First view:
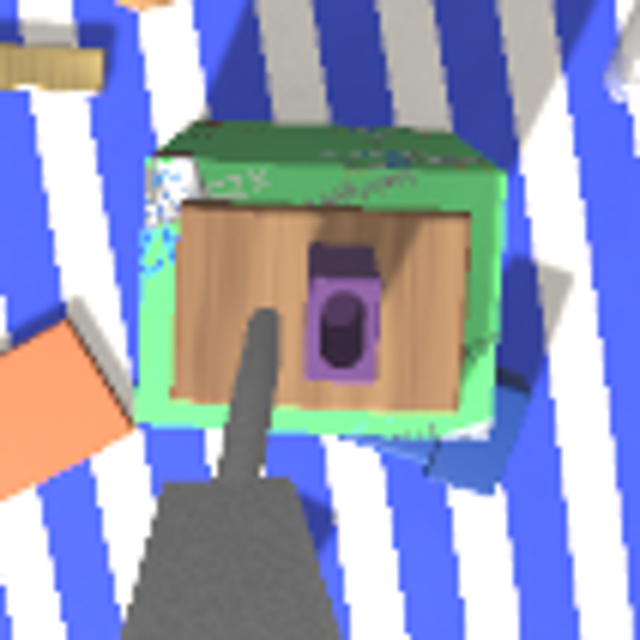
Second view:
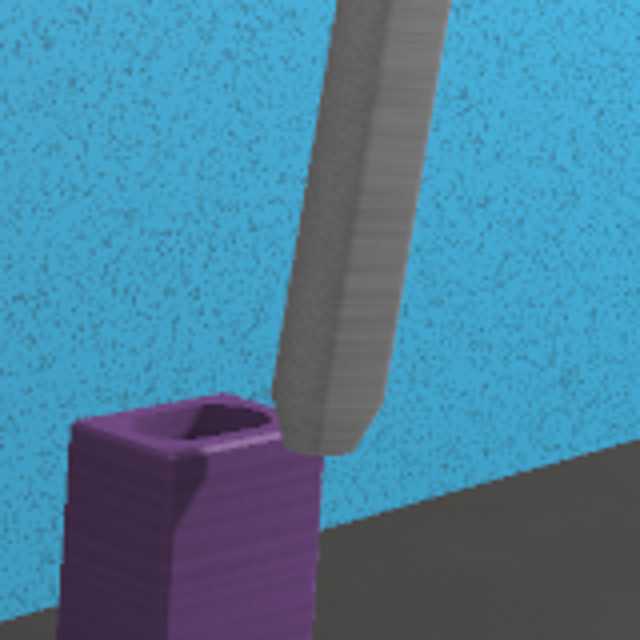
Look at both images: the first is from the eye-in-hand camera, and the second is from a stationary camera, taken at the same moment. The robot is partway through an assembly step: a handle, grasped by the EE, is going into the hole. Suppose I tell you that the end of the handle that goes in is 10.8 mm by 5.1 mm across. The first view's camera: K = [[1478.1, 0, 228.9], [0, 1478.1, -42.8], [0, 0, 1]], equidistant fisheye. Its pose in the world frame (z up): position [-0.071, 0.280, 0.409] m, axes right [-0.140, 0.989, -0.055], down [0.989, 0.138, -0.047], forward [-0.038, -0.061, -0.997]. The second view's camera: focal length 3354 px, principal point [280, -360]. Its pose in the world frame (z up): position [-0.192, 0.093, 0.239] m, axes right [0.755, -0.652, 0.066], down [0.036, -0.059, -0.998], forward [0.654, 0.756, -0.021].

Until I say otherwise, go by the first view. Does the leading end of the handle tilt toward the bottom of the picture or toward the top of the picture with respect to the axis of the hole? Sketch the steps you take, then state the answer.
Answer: Leading end at [266, 330]
50 mm back along its center line: [243, 452]
If it were straight, that would be at [255, 409]
The difference has a component of 44.5 px toward the bottom of the picture
At about 7.34 px/mm, that's 44.5 / 7.34 = 6.1 mm
Its tail end leans asin(6.1 / 50) = 7° that way, so its leading end points toward the top of the picture
Answer: Up
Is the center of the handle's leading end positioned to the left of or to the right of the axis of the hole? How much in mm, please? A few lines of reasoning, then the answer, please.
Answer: Leading end at [266, 330], hole at [343, 330]
Gap along the axis ≈ 0.5 mm
Pushed straight in, it lands at [267, 330]
Its miss has a component of 76.0 px to the left
Scale that way ≈ 6.17 px/mm
Offset = 76.0 / 6.17 = 12.3 mm
Answer: Left, 12.3 mm
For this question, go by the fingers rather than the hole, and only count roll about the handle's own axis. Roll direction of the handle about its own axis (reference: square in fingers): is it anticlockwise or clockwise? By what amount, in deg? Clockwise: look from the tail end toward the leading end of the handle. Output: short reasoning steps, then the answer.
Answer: Across its leading end, its midline runs from [257, 330] to [276, 330]
Square in the fingers, that would run from [257, 330] to [276, 330]
So it's rolled about 0°
Answer: 0°
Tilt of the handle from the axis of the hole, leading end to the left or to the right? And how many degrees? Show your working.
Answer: Leading end at [266, 330]
50 mm back along its center line: [243, 452]
If it were straight, that would be at [255, 409]
The difference has a component of 12.0 px to the left
At about 7.74 px/mm, that's 12.0 / 7.74 = 1.6 mm
Its tail end leans asin(1.6 / 50) = 2° that way, so its leading end points to the right
Answer: Right, 2°
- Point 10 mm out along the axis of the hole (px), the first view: [344, 343]
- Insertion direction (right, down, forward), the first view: [0.05, 0.05, 1.00]
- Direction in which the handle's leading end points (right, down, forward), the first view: [0.09, -0.08, 0.99]
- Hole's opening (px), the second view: [199, 421]
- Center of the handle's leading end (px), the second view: [318, 450]
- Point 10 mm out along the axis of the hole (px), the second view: [207, 295]
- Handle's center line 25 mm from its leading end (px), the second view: [373, 124]
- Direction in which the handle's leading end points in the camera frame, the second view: [-0.17, 0.98, -0.05]
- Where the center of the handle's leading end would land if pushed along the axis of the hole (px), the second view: [318, 456]
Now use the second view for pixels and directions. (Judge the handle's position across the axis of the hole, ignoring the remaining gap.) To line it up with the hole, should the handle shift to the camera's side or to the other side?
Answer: the other side
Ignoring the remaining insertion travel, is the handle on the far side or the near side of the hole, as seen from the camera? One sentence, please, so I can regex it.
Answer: It is on the near side.
